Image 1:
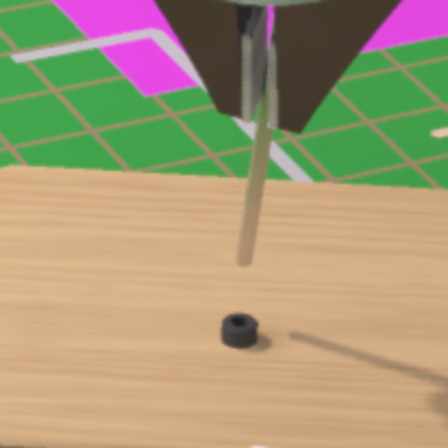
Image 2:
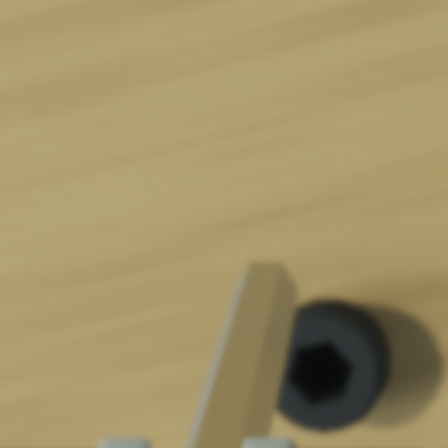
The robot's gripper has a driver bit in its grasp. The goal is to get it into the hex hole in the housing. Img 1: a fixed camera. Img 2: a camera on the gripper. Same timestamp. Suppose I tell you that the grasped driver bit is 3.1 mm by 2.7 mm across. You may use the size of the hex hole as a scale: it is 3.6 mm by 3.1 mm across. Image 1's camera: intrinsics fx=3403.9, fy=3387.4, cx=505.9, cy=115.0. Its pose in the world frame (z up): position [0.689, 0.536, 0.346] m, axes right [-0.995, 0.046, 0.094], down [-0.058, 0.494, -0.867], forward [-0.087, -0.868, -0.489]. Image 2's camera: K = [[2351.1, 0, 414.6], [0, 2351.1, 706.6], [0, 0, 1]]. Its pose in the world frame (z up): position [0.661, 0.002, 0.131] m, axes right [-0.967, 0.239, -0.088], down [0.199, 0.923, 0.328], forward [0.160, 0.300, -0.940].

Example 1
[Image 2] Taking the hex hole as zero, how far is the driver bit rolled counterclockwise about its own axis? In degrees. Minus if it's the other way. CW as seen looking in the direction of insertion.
-14.1
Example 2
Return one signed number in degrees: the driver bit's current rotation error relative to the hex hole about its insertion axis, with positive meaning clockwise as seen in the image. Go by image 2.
14.1
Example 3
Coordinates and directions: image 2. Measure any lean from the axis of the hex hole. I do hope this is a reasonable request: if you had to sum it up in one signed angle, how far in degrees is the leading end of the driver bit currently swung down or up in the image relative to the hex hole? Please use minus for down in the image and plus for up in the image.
+3.6°
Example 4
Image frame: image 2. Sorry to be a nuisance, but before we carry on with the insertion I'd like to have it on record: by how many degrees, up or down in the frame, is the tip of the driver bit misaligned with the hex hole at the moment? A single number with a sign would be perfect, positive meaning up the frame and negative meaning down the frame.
+3.6°
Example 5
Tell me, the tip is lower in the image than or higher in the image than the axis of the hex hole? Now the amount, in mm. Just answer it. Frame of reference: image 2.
5.8 mm higher
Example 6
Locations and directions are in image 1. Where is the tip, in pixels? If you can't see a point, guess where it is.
(243, 262)
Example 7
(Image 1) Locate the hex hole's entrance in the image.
(240, 321)
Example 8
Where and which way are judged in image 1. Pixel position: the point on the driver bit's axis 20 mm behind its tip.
(257, 173)
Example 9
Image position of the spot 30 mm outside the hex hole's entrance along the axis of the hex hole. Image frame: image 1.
(249, 178)
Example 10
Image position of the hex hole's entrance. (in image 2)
(321, 373)
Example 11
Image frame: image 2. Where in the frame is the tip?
(267, 288)
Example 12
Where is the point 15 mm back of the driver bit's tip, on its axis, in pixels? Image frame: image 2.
(246, 368)
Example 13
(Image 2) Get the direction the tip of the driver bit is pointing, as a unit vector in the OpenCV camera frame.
[0.00, -0.39, 0.92]
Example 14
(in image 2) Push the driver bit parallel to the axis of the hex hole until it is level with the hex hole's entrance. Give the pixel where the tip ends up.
(291, 261)
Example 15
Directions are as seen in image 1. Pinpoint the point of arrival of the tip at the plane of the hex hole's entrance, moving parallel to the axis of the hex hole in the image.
(240, 303)
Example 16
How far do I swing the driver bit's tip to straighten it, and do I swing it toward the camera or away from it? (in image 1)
4.7°, toward the camera
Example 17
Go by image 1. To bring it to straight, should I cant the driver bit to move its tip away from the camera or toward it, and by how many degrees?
Tip toward the camera, 4.7°
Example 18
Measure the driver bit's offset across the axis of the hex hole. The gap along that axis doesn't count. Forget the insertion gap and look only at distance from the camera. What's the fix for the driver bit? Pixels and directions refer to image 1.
Move it toward the camera.
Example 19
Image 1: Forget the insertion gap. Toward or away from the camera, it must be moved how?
Toward the camera
